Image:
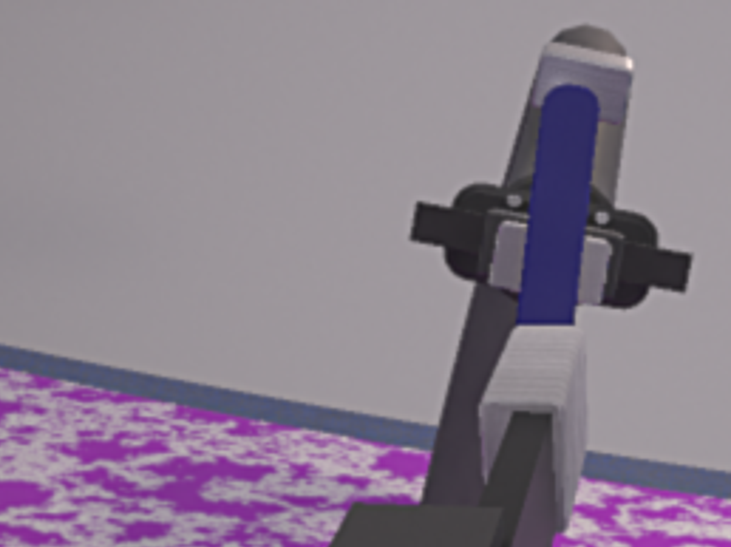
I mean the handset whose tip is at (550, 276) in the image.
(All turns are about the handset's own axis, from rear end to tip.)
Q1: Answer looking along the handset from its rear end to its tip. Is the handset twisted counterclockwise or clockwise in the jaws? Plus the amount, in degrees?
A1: 4° clockwise

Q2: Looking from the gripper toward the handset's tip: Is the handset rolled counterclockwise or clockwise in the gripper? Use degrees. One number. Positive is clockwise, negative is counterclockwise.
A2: 4

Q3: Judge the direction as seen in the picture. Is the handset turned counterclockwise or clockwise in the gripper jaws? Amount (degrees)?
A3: 4° counterclockwise

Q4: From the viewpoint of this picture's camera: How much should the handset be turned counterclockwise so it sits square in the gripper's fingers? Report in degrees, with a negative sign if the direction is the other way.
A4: -4

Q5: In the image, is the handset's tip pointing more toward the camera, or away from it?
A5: toward
